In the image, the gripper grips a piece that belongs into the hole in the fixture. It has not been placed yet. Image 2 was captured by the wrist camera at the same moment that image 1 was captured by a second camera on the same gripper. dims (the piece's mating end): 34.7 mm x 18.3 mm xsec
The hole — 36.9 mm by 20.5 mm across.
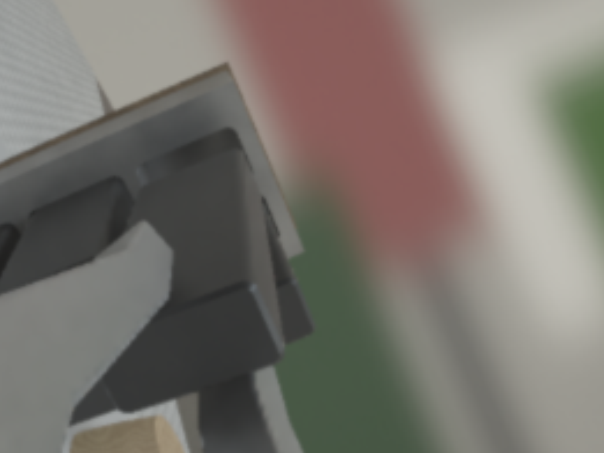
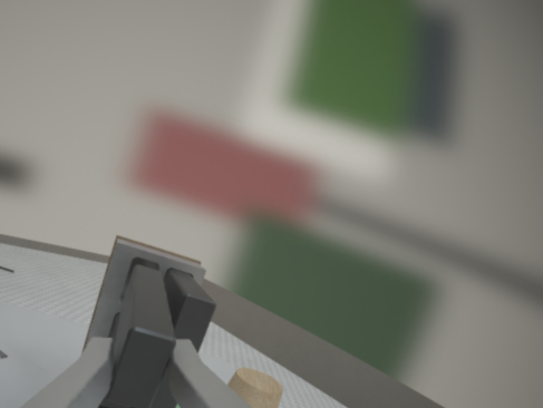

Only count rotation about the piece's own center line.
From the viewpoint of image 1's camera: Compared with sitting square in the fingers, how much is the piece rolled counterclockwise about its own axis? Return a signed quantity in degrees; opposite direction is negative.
-16
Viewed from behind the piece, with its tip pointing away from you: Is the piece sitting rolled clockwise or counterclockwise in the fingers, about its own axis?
Clockwise
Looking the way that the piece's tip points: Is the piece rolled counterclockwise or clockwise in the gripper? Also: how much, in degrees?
Clockwise, 16 deg
